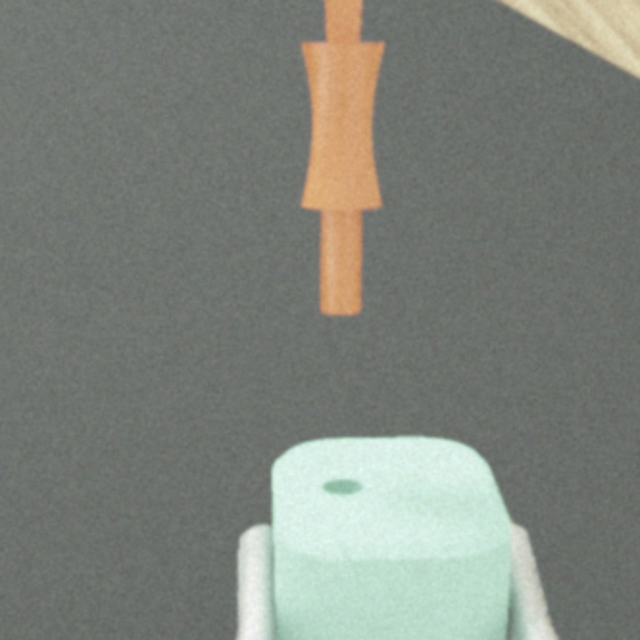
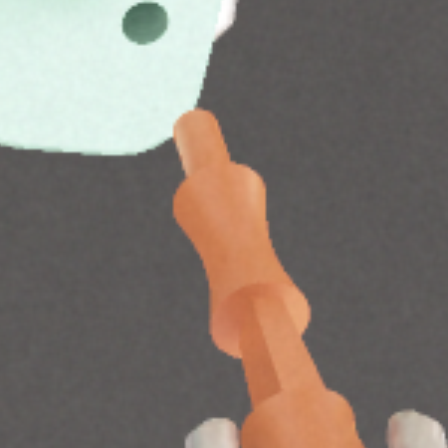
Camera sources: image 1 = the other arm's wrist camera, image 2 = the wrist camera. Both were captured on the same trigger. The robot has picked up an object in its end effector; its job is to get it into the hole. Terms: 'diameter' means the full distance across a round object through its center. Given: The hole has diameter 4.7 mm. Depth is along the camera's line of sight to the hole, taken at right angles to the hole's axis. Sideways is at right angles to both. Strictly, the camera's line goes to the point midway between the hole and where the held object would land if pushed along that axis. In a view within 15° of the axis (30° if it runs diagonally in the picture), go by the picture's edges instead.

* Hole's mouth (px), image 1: [342, 486]
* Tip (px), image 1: [340, 311]
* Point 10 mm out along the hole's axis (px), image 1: [343, 401]
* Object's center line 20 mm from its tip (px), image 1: [342, 114]
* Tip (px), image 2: [194, 127]
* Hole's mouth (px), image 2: [145, 23]
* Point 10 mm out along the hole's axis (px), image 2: [167, 72]
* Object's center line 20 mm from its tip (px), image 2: [241, 266]
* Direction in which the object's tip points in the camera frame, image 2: [-0.17, -0.64, 0.75]
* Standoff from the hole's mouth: 20.0 mm
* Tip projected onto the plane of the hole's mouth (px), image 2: [147, 24]
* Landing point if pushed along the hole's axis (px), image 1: [340, 486]
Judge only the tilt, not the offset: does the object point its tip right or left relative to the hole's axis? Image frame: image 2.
Right
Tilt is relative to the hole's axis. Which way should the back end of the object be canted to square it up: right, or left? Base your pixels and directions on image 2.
It should be canted right.
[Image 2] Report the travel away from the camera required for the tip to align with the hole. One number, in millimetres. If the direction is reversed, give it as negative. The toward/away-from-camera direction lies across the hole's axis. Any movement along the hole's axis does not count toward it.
-0.3
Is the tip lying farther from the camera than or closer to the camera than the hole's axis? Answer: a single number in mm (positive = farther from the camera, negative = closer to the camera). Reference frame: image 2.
0.3
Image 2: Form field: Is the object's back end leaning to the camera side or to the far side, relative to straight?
The back end leans 4° to the far side.
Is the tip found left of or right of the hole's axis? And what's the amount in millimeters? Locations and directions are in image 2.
0.2 mm right
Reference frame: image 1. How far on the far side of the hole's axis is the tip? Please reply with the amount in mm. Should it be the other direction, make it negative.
0.1
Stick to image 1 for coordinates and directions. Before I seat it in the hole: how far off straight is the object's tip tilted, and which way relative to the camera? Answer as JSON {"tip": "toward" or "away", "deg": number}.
{"tip": "toward", "deg": 6}
